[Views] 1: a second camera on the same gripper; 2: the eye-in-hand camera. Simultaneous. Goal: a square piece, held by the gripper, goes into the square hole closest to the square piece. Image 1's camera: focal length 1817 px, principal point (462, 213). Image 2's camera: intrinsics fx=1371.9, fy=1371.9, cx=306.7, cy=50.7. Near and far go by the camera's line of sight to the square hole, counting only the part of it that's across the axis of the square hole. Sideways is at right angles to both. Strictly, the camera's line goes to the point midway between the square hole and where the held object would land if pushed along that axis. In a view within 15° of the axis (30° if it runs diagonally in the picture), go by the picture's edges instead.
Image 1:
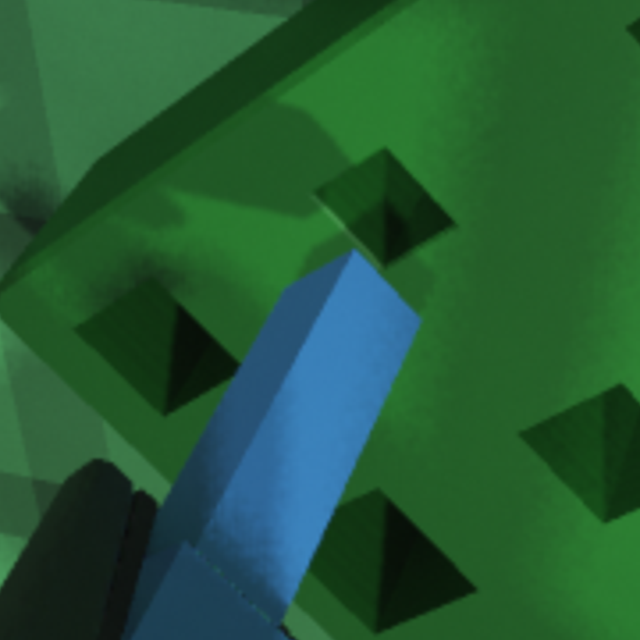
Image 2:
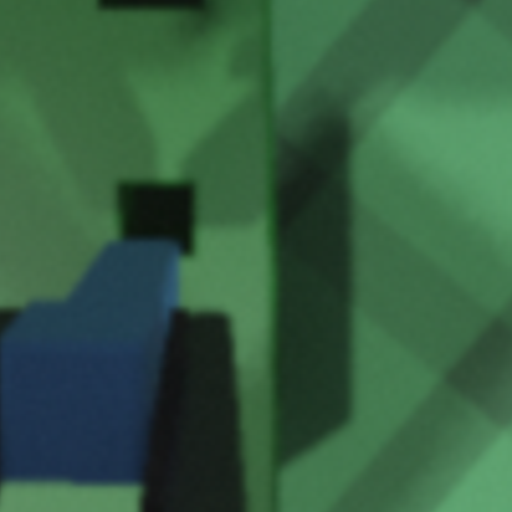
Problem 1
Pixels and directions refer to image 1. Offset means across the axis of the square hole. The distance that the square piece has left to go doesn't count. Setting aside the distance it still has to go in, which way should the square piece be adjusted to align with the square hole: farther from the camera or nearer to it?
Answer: Farther
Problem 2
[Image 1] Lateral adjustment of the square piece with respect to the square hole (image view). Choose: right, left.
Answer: Left
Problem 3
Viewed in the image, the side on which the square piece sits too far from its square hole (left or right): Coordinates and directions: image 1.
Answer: Right
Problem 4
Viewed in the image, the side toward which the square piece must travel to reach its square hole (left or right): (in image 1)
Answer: Left
